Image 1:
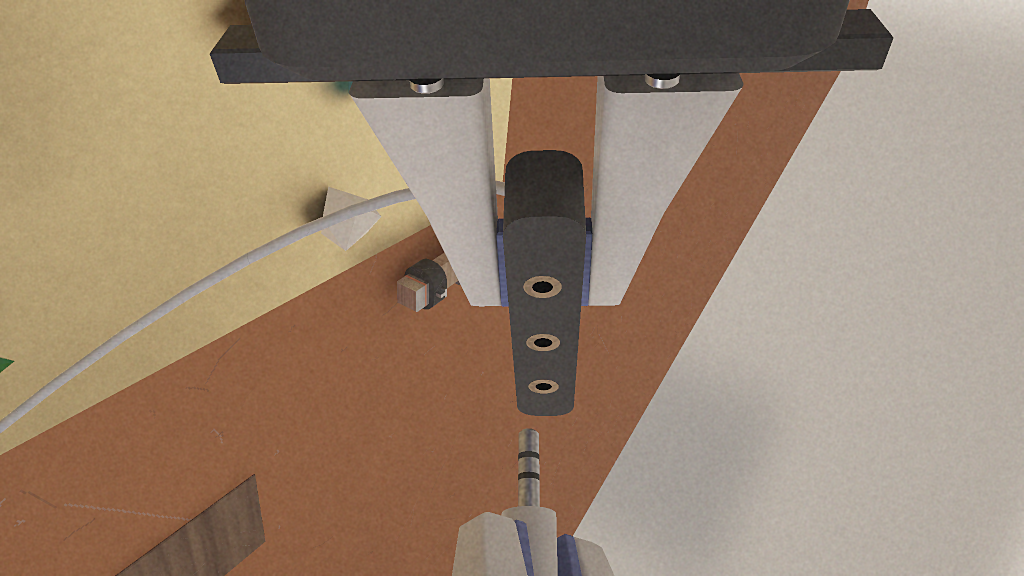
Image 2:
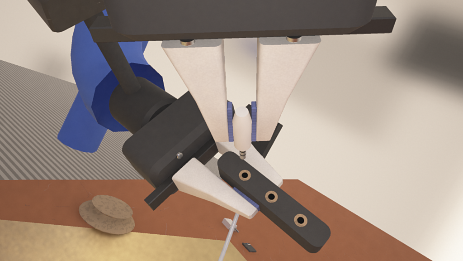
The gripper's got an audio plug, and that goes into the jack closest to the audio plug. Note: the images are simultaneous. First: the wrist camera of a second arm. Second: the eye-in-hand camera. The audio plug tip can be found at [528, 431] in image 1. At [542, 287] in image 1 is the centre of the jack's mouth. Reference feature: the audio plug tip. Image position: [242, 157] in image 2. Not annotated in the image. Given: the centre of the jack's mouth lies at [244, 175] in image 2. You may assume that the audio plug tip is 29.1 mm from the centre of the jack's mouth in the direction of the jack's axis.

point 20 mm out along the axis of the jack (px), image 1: [542, 379]
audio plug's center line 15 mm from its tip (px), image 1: [528, 520]
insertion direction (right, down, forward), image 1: [0.02, -0.82, 0.57]
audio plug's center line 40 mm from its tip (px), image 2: [241, 112]
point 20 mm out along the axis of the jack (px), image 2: [244, 160]
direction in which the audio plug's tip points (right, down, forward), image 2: [0.04, 0.55, 0.83]
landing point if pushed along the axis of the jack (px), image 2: [244, 179]
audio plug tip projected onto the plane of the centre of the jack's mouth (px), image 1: [529, 291]
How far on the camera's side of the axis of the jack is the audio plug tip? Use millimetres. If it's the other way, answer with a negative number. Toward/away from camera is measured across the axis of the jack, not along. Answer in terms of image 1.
-1.6
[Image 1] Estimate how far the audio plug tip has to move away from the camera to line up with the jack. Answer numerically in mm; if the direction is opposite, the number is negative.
-1.6
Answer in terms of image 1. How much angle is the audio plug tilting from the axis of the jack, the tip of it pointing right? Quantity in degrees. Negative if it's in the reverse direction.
-0.6
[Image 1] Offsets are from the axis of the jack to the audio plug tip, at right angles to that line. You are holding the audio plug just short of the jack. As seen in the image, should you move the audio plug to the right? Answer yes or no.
Yes
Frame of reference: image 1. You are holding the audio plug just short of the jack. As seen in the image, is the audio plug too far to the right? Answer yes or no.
No
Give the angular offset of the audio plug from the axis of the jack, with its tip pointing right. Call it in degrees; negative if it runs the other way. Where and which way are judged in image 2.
-1.0
